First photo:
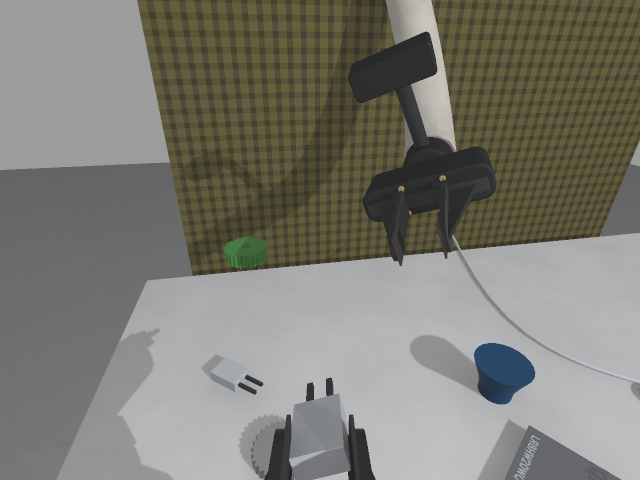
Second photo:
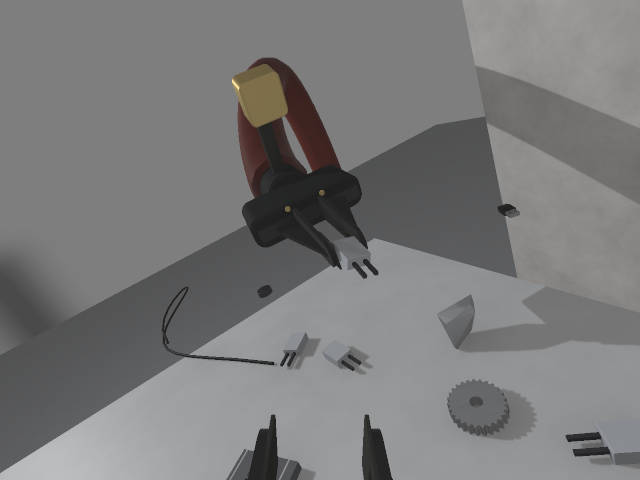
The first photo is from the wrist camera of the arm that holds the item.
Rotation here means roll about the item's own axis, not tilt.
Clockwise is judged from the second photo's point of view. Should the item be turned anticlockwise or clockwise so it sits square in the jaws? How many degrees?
16° anticlockwise
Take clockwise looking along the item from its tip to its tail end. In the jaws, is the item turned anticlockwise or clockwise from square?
Clockwise
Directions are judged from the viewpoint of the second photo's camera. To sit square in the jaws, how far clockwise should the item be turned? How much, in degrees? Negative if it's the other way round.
-16
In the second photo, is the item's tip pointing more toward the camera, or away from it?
Toward
